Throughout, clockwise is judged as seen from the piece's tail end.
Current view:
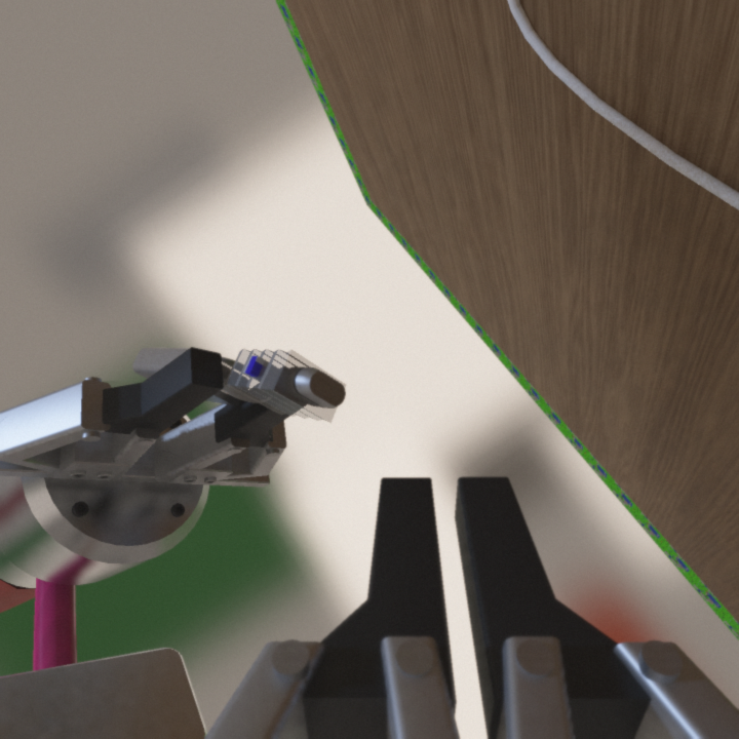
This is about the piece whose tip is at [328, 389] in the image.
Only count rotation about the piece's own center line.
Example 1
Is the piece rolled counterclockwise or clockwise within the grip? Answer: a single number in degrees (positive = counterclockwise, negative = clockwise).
17
